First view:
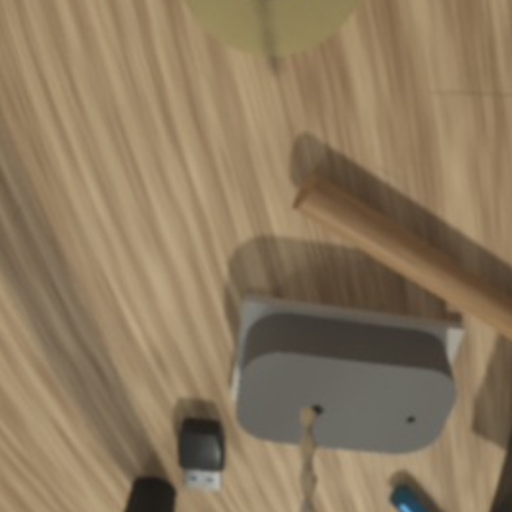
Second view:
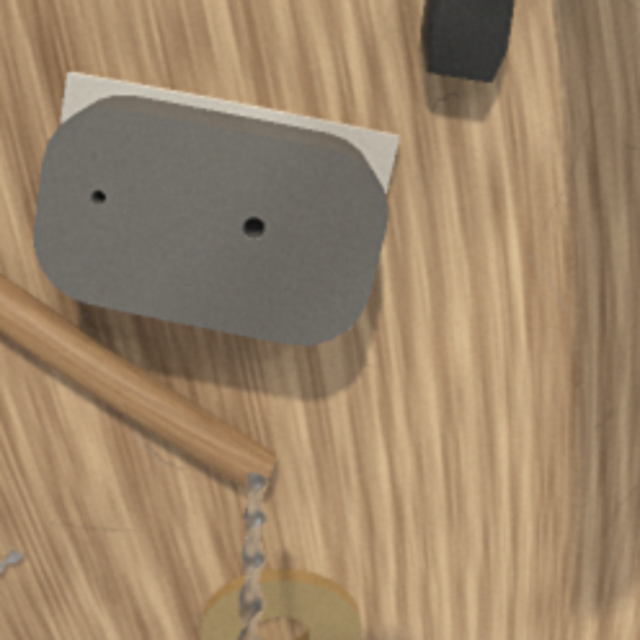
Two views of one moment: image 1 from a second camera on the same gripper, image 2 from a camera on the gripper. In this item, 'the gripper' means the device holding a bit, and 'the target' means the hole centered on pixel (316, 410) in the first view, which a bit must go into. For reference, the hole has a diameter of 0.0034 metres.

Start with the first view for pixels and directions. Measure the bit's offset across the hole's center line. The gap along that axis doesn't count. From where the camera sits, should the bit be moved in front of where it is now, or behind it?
behind
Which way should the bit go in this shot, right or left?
It should go right.
